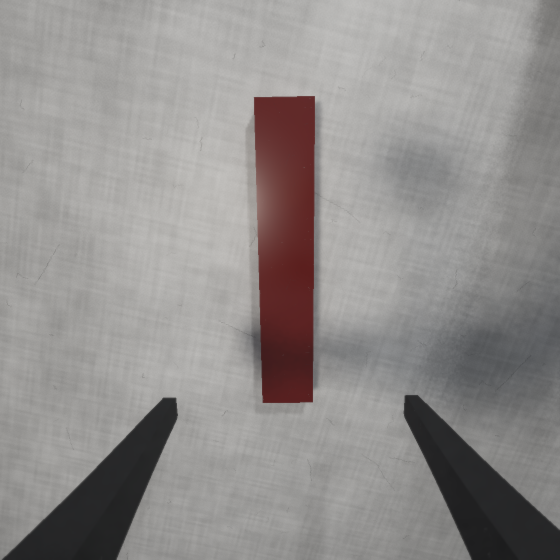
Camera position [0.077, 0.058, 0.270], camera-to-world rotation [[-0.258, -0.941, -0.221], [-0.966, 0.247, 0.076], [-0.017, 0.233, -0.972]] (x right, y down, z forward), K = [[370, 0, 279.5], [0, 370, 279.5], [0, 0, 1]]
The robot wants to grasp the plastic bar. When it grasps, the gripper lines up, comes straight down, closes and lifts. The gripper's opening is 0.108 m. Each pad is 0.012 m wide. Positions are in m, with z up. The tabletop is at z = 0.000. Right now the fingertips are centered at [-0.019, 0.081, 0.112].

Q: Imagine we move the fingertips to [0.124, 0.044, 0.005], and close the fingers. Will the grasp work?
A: Yes.

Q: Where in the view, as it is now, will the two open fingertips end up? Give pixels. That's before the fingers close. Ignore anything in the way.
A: [206, 117] and [369, 113]

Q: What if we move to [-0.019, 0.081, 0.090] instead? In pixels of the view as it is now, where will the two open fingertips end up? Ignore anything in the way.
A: [189, 382] and [391, 380]

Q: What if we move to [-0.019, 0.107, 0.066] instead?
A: [158, 373] and [337, 371]

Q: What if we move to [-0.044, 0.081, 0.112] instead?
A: [193, 451] and [413, 449]

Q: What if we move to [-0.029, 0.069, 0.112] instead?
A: [207, 418] and [433, 417]
